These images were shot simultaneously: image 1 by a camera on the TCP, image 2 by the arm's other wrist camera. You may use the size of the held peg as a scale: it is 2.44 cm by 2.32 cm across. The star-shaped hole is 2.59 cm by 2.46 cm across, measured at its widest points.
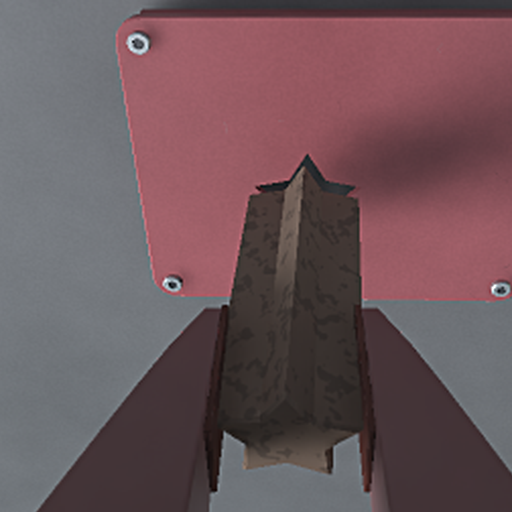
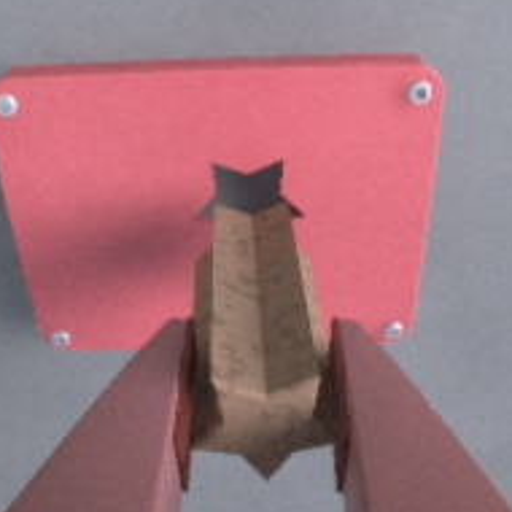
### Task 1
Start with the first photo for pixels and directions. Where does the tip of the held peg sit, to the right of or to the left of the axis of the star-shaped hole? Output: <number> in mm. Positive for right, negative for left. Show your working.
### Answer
Leading end at x=304, y=208, star-shaped hole at x=307, y=201
Gap along the axis ≈ 9.0 mm
Pushed straight in, it lands at x=305, y=186
Its miss has a component of 3.2 px left
Scale that way ≈ 4.14 px/mm
Offset = 3.2 / 4.14 = 0.8 mm
Final answer: -0.8
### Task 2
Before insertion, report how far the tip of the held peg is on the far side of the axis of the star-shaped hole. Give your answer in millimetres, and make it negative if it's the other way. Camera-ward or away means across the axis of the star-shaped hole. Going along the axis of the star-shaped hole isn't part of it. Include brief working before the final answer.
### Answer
The first photo: leading end at x=304, y=208, star-shaped hole at x=307, y=201
The second photo: leading end at x=252, y=243, star-shaped hole at x=248, y=202
Let g be the gap along the axis, d the offset away from the first photo's camera, and s the offset to the right in the first photo
s ≈ -0.8 mm
In the first photo it looks 1.5 mm out along the axis: 0.57 g + 0.82 d = 1.5
In the second photo it looks 8.7 mm out along the axis: 0.56 g - 0.83 d - 0.03 s = 8.7
Solving: g = 9.0 mm, d = -4.4 mm
Final answer: -4.4
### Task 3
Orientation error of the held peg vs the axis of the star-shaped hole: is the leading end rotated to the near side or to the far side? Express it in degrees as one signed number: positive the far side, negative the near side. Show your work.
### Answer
If it were straight, the held peg would be seen about 35° from end-on
It's seen about 42° from end-on
Its rear end leans 42 - 35 = 7° to the far side, so its leading end points to the near side
Final answer: -7
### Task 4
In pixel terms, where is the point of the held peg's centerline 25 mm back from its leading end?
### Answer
x=297, y=294
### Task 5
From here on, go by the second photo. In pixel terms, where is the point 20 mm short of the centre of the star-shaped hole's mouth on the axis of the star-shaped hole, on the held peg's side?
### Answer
x=249, y=260
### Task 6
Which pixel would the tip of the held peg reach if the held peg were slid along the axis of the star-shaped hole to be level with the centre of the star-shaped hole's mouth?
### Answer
x=251, y=218
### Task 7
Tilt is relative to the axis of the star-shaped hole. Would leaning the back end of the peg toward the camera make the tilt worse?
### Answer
Yes
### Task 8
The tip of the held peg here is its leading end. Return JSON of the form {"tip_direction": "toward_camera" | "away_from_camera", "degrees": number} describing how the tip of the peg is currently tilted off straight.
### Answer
{"tip_direction": "away_from_camera", "degrees": 7}
